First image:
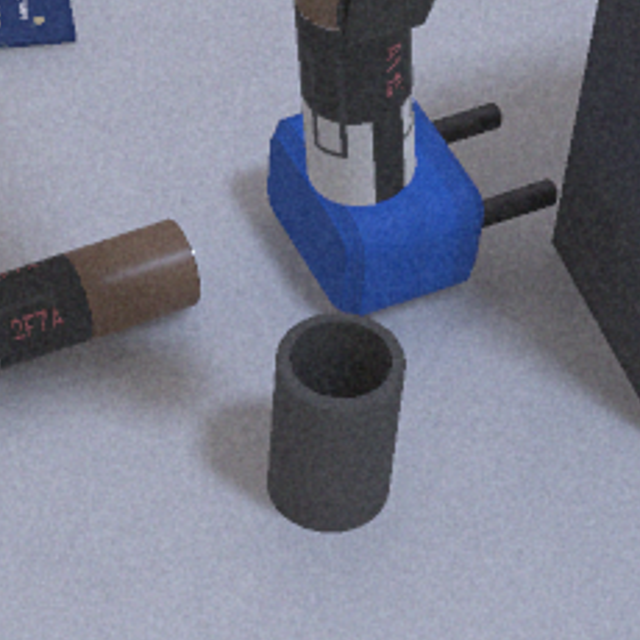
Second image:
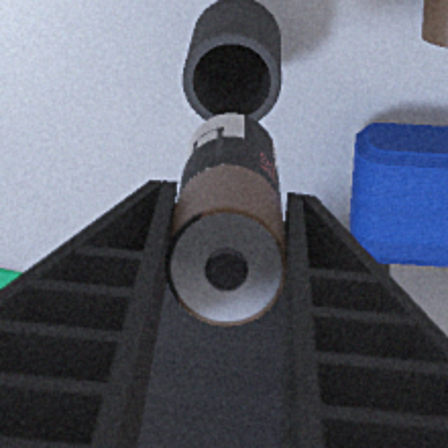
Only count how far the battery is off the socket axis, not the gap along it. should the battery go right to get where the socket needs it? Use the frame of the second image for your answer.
no

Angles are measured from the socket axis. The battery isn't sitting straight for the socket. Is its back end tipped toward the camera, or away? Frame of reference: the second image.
Toward

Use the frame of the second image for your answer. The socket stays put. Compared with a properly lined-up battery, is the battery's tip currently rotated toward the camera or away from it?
The tip is rotated 7° away from the camera.

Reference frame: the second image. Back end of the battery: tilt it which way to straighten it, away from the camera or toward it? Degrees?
Away from the camera, 7°

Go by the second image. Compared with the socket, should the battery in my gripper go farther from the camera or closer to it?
It should go closer to the camera.
